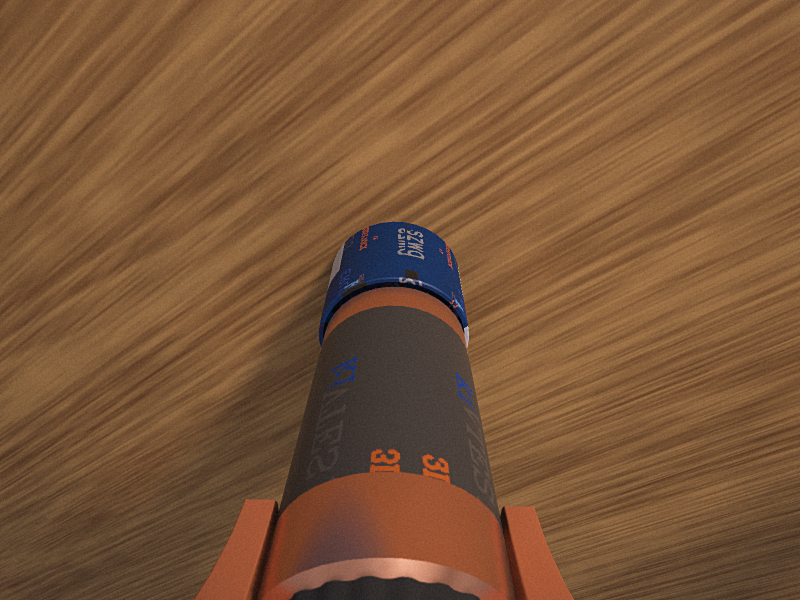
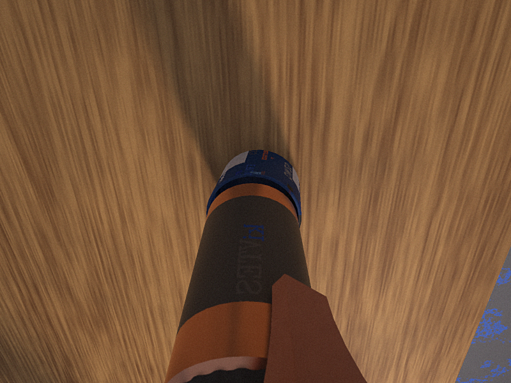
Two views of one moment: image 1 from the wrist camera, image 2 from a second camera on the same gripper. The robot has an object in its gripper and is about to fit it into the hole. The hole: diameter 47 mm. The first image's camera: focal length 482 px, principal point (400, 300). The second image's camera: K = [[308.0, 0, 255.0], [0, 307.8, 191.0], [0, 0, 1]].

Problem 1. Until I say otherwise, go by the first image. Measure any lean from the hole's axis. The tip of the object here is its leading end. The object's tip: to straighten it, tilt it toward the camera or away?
Toward, by 6°.
